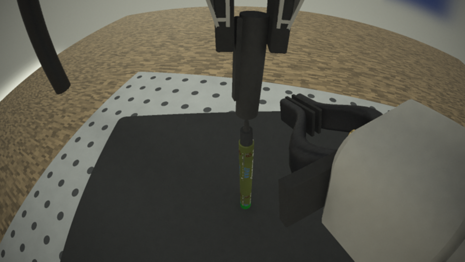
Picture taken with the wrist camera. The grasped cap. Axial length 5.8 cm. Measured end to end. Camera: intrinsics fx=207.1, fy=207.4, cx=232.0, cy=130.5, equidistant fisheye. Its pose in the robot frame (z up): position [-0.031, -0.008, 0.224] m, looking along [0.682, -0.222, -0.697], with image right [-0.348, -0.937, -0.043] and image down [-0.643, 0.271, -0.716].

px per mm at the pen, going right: 1.6

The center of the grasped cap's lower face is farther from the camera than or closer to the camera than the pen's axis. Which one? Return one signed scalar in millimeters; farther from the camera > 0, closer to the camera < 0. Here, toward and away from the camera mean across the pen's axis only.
-2

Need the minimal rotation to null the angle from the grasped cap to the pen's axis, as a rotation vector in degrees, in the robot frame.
[-3, 3, 0]
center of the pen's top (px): (246, 120)
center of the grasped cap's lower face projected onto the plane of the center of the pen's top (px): (246, 123)

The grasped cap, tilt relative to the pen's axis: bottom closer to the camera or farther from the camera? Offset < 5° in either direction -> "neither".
neither

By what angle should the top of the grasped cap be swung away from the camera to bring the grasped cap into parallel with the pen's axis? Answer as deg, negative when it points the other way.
2
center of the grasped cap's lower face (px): (246, 112)
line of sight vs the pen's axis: 49°

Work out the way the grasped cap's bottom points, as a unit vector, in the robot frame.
[0.06, 0.05, -1.00]

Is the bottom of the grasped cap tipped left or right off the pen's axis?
left
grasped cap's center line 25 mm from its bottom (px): (249, 76)
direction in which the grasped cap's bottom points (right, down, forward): [-0.02, 0.69, 0.72]
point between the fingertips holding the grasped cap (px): (250, 43)
